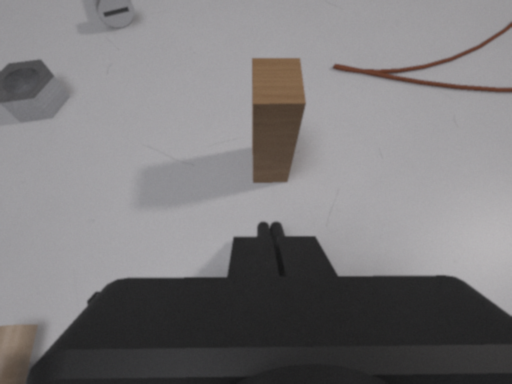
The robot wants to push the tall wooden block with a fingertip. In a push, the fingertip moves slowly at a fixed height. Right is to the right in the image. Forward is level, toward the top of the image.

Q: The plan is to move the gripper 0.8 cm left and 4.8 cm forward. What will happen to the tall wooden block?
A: It slides, and turns clockwise by about 20° (seen from above).
